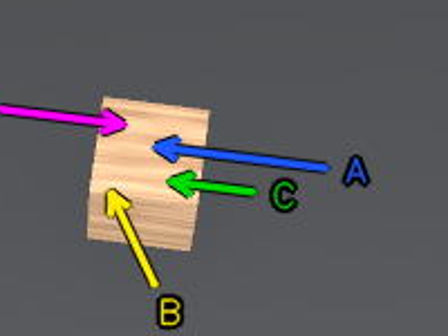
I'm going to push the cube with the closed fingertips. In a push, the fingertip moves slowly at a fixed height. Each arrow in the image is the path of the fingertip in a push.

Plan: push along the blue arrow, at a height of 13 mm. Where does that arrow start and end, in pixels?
From (325, 168) to (157, 146)

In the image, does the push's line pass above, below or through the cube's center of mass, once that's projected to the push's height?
Above it

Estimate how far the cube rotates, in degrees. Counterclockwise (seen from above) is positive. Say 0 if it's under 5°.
40
